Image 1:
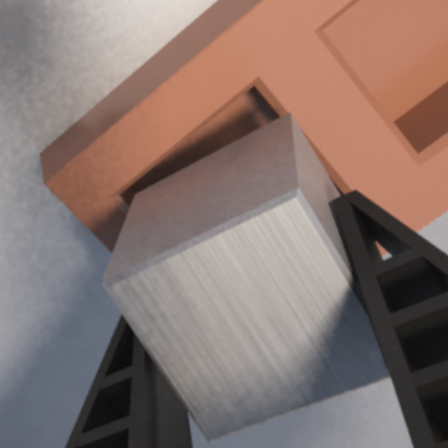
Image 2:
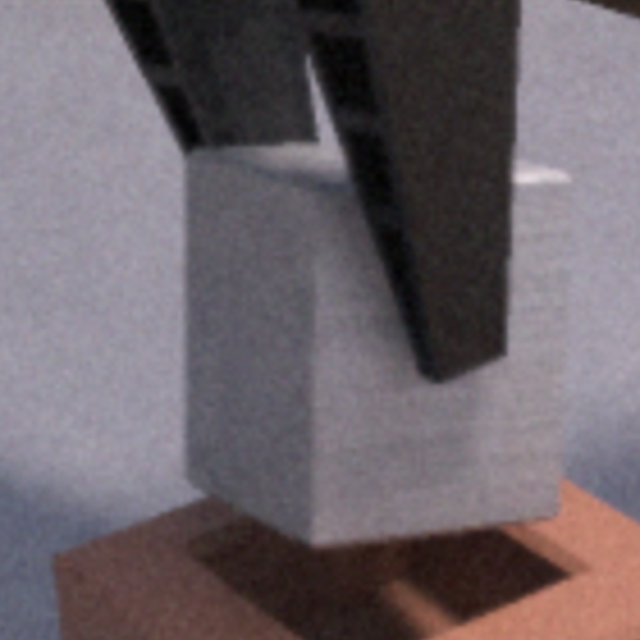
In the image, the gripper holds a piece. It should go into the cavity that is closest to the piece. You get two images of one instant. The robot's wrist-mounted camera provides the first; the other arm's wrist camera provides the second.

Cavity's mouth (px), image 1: (236, 201)
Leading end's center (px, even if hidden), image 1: (252, 223)
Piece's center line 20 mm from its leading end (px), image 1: (251, 267)
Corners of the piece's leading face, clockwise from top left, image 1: (142, 194), (288, 117), (369, 253), (221, 317)
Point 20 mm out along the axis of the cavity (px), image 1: (266, 245)
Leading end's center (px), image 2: (369, 504)
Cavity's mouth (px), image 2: (382, 556)
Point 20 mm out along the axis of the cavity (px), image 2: (376, 411)
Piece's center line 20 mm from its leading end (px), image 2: (372, 339)
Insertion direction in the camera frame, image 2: [0.01, 0.83, 0.55]
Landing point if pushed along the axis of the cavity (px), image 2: (372, 561)
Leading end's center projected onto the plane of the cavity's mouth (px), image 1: (241, 206)

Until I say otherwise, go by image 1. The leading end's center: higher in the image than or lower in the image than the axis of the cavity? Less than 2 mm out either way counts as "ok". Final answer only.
ok

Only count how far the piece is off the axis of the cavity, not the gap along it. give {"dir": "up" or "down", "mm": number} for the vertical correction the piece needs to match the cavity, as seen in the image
{"dir": "up", "mm": 1.1}

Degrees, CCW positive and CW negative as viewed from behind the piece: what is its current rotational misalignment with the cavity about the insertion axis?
-7°

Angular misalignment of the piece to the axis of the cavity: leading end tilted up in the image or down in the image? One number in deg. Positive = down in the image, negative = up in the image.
+1

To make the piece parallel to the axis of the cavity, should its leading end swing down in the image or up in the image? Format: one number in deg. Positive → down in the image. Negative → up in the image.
-1

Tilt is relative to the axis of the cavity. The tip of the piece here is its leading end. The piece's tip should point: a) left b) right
a
